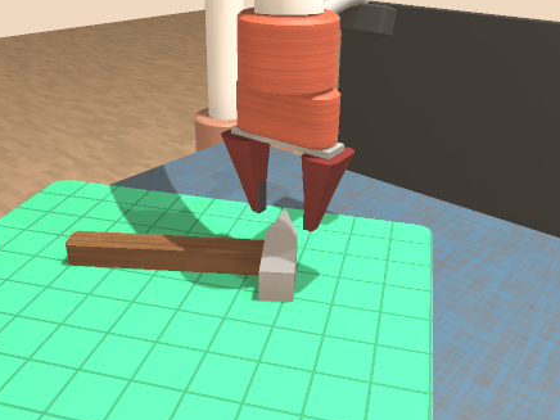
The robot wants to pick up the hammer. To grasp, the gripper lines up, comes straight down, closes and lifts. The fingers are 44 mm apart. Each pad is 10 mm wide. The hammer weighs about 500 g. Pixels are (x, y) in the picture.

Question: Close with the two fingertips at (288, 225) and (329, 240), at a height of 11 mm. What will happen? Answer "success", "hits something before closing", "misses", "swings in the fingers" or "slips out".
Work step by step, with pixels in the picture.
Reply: Way in: a finger hits the hammer at (286, 211).
Answer: hits something before closing
